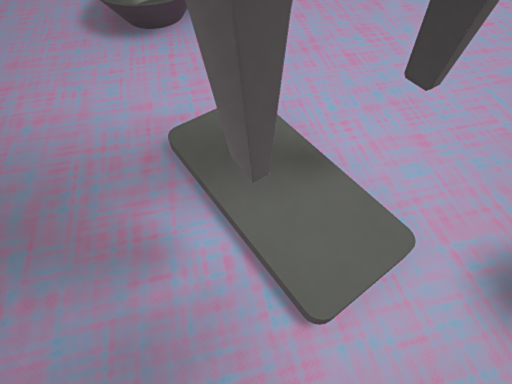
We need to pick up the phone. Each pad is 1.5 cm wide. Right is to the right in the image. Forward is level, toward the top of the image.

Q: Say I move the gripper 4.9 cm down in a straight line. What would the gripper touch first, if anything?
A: Nothing
